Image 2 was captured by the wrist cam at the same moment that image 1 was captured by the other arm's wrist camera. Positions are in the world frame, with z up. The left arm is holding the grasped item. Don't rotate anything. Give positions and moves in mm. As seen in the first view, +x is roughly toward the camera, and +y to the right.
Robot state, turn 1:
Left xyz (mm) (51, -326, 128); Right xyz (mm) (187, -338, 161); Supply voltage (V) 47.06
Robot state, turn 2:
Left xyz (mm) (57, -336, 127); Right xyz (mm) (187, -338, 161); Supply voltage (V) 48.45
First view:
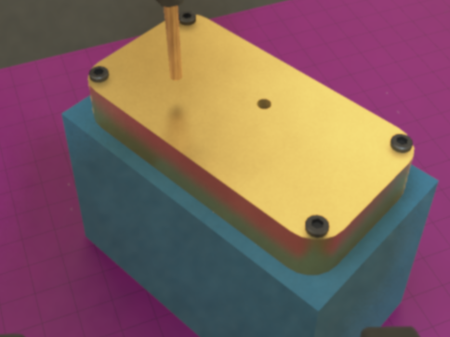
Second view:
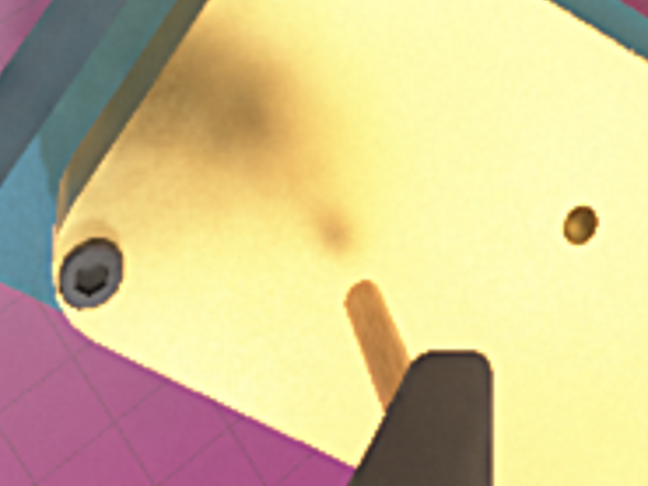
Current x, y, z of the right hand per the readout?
(187, -338, 161)
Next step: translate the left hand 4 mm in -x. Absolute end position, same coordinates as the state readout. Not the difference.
(53, -336, 127)
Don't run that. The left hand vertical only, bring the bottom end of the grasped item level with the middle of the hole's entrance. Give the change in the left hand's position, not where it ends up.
(0, 0, -7)
